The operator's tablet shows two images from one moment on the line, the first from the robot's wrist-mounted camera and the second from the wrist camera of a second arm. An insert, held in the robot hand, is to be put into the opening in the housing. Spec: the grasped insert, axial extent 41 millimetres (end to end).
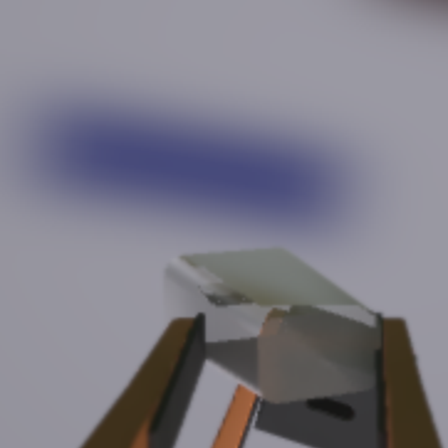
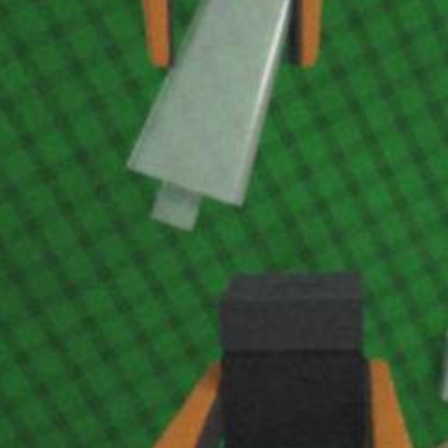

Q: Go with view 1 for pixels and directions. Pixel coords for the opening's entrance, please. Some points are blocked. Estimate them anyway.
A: (330, 407)
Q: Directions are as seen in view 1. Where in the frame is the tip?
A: (221, 287)
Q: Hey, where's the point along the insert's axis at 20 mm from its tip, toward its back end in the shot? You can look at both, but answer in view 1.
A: (261, 314)
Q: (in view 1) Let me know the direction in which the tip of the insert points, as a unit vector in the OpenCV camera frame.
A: [-0.38, 0.00, 0.92]
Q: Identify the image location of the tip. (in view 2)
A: (170, 224)
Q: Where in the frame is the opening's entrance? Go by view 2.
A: (294, 283)
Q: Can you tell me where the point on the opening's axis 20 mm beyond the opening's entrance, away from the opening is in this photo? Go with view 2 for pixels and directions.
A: (291, 144)
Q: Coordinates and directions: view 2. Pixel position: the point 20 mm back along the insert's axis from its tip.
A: (211, 109)
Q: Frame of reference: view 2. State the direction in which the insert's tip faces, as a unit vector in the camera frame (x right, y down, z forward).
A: [-0.32, 0.95, -0.06]
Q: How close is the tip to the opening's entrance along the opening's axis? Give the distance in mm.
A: 6.6 mm
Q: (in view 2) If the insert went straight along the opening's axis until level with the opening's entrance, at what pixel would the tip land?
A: (172, 263)
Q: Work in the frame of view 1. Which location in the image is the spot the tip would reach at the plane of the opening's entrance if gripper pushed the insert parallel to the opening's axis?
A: (227, 275)
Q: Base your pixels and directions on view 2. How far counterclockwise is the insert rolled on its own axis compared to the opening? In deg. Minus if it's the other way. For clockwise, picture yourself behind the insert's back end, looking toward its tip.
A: 19
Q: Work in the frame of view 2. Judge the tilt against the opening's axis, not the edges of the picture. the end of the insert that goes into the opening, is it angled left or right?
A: left
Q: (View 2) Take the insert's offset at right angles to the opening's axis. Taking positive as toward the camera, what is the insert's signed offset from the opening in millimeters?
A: -17.7 mm
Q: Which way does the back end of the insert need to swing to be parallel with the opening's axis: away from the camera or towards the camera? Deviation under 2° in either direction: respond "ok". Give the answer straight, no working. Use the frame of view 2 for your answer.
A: Towards
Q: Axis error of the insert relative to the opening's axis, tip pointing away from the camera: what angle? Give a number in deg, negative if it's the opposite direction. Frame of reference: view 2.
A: -9
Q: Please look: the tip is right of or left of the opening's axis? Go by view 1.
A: Left
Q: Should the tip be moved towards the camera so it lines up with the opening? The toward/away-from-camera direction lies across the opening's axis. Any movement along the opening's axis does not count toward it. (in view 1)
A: No
